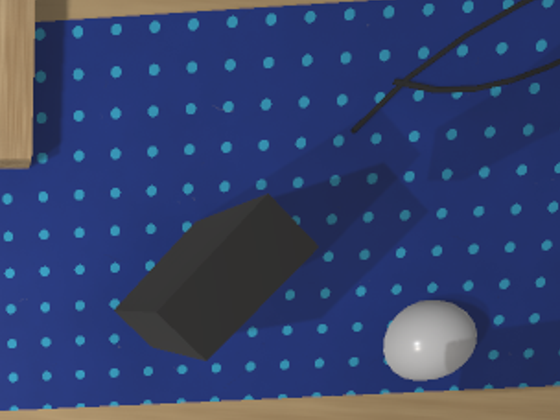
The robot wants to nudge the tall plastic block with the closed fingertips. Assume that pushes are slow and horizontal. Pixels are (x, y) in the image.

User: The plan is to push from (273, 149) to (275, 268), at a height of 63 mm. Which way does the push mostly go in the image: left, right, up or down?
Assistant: down

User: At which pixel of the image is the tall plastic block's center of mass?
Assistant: (200, 283)

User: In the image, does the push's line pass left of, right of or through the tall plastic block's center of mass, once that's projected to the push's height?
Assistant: Right of it

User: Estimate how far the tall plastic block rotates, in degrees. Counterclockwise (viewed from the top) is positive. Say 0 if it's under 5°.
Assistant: -26
